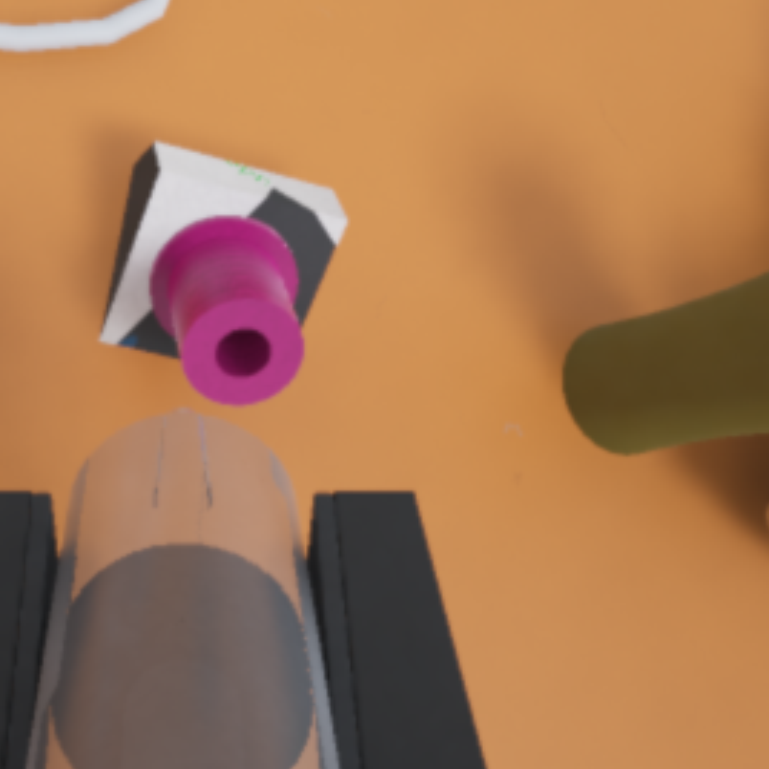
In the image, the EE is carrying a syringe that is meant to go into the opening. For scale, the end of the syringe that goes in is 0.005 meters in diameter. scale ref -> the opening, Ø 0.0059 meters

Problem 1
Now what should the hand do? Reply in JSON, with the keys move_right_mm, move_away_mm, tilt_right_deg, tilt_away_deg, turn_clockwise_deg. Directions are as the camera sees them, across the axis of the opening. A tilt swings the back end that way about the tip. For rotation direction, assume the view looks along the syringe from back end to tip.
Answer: {"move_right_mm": 7.4, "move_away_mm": 1.9, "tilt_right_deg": 5, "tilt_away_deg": 9, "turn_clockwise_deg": 0}
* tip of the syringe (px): (182, 426)
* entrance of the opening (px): (243, 353)
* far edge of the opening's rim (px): (248, 376)
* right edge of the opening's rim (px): (271, 346)
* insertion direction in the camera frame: [-0.11, -0.38, 0.92]
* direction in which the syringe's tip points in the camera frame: [0.00, -0.26, 0.97]
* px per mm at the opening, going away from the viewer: 8.3
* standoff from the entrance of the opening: 12.5 mm
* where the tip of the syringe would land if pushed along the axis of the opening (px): (168, 354)
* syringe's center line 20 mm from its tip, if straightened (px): (210, 575)
